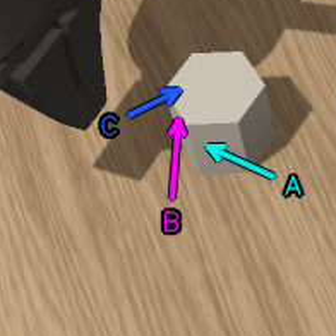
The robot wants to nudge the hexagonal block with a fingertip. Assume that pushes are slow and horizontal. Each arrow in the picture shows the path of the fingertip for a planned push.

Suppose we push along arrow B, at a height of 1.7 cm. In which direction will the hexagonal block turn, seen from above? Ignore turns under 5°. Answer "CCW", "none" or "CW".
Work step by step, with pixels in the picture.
The push goes from (172, 197) to (178, 120).
In the picture, it goes mostly up.
The center of mass is at (221, 113). Projected to the push's height, it's at (222, 117).
The push's line passes left of the center of mass.
Pushing up, left of the center of mass, turns it clockwise.
Answer: CW
